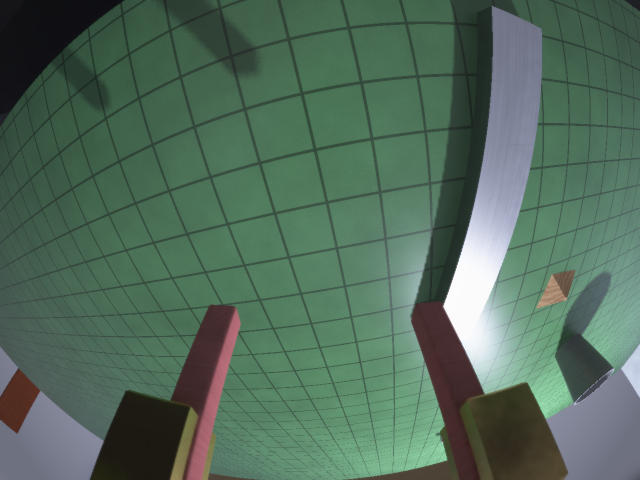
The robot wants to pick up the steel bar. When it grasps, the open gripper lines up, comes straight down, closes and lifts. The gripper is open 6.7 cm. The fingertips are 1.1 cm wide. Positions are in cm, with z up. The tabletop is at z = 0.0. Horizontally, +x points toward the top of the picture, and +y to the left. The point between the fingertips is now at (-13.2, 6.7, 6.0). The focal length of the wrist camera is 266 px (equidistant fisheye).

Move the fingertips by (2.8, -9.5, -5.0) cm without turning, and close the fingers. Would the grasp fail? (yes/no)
no

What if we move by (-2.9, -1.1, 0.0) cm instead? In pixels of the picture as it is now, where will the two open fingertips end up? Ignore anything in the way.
(275, 358) and (419, 352)

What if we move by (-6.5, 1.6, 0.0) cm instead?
(236, 391) and (356, 393)

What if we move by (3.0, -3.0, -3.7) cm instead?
(317, 203) and (457, 205)

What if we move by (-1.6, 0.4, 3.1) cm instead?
(222, 401) and (412, 400)
